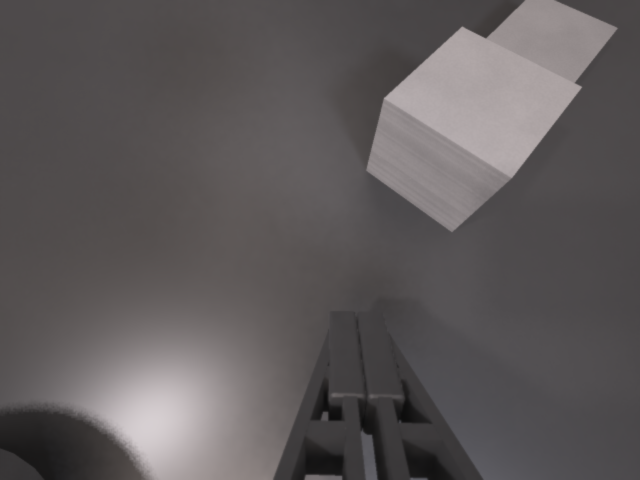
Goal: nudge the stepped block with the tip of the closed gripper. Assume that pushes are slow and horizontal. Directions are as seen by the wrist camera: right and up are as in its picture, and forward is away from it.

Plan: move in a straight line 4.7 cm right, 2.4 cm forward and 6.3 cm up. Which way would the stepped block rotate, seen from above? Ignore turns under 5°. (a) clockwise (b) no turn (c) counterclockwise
b

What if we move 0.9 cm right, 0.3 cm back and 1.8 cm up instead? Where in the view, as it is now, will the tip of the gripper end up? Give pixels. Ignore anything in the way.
(384, 271)

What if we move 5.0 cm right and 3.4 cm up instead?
(516, 220)

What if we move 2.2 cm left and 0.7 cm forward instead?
(285, 321)
